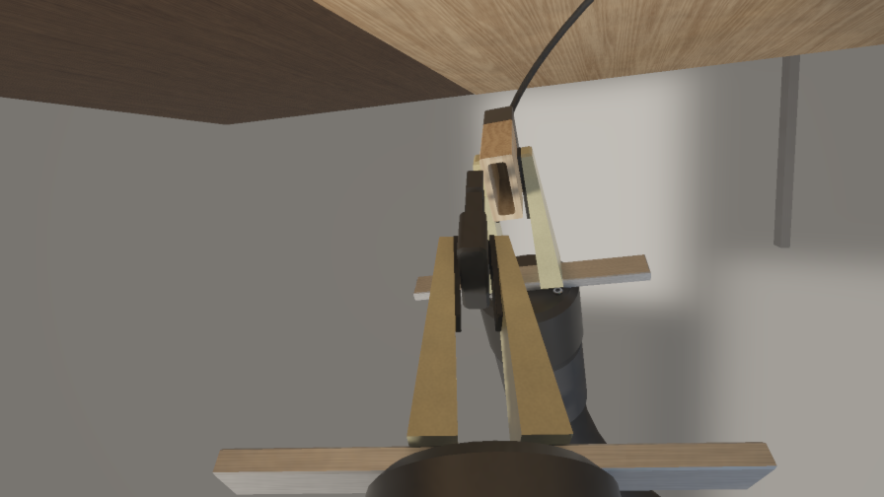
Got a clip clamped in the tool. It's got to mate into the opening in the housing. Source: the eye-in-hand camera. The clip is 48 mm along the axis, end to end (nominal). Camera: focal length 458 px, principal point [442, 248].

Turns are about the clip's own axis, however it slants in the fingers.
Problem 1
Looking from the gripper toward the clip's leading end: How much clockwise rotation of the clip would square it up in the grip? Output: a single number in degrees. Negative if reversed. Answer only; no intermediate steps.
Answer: 4
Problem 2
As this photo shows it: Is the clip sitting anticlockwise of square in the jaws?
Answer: yes
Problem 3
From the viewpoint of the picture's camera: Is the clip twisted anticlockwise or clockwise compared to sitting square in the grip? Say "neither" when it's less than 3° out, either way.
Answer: anticlockwise
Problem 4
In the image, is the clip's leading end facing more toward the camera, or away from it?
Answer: away
